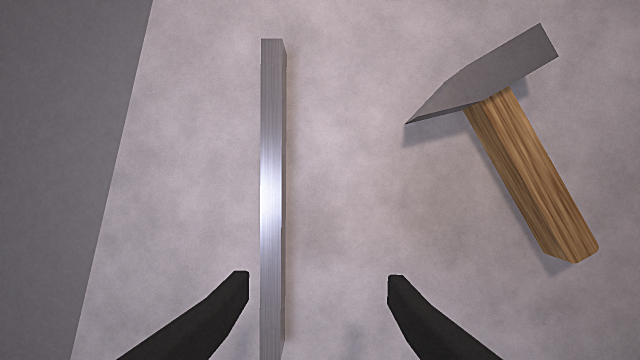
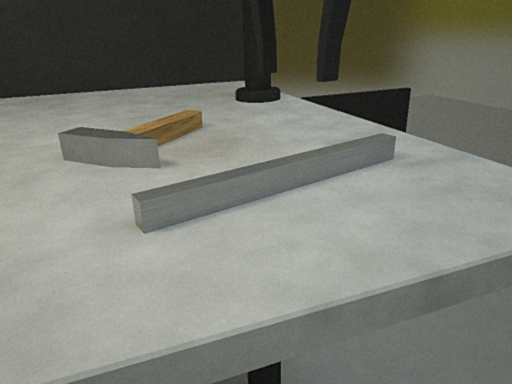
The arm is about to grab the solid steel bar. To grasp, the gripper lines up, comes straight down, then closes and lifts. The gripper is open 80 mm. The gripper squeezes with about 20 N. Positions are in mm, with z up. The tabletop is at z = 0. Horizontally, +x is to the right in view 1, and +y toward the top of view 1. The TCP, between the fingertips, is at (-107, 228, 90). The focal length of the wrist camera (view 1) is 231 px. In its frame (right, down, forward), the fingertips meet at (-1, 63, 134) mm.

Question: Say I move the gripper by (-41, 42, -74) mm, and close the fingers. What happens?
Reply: It's held firmly, and lifts cleanly.

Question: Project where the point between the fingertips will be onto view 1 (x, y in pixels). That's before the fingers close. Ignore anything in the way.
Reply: (273, 201)

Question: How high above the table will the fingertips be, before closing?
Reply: 16 mm

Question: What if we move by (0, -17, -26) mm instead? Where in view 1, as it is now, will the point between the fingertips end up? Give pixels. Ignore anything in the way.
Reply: (318, 294)

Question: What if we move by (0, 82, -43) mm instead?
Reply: (318, 153)

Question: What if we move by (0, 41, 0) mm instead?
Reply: (318, 218)

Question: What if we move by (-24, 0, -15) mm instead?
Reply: (280, 277)
